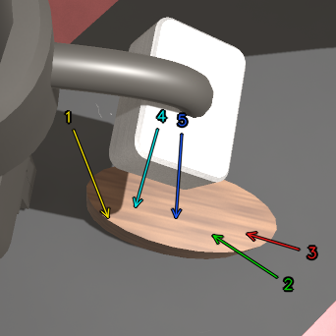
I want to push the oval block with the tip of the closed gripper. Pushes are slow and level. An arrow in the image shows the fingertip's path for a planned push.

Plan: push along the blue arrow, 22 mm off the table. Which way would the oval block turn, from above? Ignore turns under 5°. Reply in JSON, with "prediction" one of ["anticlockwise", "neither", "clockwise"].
{"prediction": "neither"}
